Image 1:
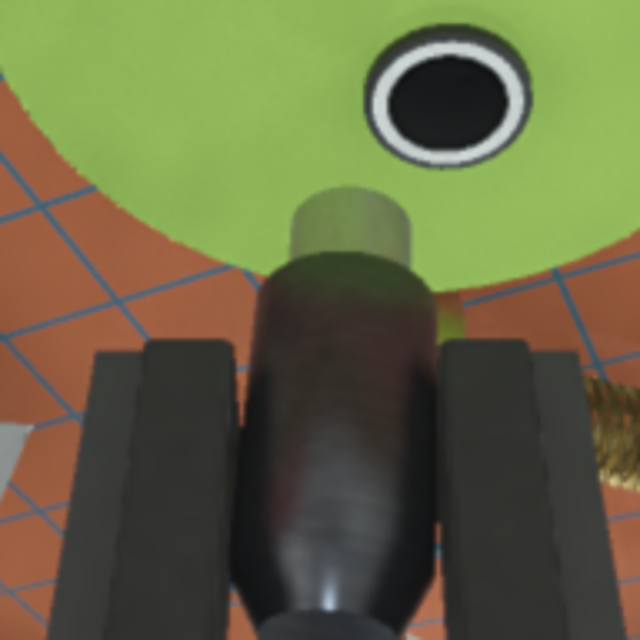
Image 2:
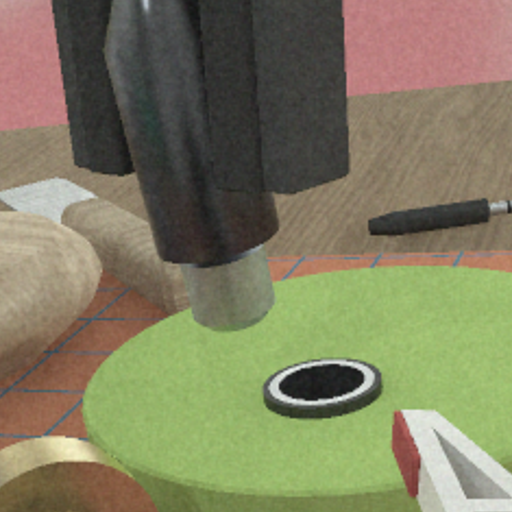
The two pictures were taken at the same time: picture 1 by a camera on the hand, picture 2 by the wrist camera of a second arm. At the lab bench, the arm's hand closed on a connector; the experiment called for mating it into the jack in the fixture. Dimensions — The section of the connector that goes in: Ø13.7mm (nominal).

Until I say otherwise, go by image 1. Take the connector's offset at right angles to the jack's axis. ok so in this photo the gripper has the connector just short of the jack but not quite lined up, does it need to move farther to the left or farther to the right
farther to the right
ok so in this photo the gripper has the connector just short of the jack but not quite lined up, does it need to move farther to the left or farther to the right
farther to the right
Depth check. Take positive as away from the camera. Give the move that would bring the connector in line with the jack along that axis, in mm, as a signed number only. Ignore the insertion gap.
-6.1
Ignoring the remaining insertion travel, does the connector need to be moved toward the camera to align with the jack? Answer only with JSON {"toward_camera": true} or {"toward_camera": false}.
{"toward_camera": true}
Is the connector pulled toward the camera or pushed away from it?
pushed
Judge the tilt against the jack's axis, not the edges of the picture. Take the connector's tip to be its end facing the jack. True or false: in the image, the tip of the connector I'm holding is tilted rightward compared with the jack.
True
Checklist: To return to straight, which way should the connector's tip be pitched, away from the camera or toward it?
The tip should be pitched 4° away from the camera.
